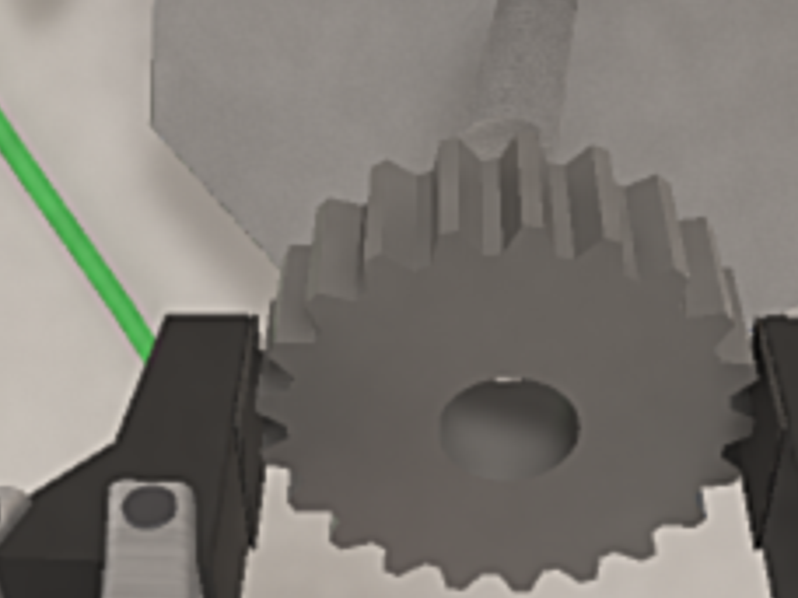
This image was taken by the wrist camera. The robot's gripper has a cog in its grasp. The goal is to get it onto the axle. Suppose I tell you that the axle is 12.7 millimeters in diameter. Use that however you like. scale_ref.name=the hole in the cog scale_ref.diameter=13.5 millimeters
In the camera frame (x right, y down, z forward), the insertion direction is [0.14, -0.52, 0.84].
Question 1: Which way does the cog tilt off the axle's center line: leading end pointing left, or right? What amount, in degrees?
Left, 8°
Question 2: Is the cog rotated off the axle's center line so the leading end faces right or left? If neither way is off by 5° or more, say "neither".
Left
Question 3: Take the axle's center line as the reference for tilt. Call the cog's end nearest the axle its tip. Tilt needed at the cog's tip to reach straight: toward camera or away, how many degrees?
Away, 6°
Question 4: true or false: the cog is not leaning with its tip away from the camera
true
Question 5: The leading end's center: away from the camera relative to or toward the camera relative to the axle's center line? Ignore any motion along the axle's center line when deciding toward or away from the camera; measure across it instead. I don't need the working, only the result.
Toward
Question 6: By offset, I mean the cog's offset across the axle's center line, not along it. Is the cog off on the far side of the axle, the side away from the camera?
No
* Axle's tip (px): (505, 160)
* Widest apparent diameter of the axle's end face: 100 px
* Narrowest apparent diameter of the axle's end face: 89 px
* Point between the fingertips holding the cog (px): (505, 379)
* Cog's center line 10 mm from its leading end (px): (507, 398)
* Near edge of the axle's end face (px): (513, 116)
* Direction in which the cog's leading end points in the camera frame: [0.01, -0.62, 0.78]
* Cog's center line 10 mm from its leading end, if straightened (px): (494, 387)
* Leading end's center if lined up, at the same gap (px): (467, 341)
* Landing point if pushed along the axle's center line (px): (535, 151)
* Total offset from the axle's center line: 4.1 mm
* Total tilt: 10°
